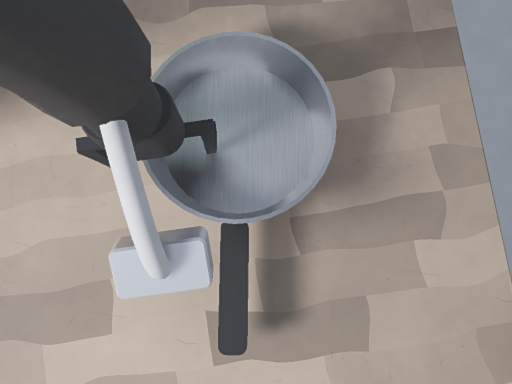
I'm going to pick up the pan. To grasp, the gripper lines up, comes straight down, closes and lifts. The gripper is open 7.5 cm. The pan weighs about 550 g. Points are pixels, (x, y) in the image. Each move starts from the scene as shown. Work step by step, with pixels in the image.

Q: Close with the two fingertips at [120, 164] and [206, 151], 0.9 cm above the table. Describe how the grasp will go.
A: Way in: clear.
The fingers overlap it by 3.5 cm from their tips.
Width at the pads: 1.1 cm
Once gripped, the pads press on it about 15° from head-on.
Weight: about 550 g
Center of mass: [237, 141], 7.2 cm horizontally from the middle of where it's gripped
That's more twist than the pads can resist.
Answer: It swings in the fingers, since they grip too far from its center of mass.

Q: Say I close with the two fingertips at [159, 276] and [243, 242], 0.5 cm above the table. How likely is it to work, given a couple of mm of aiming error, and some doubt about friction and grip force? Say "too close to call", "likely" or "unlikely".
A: Way in: a finger hits the pan at [244, 241].
Answer: unlikely
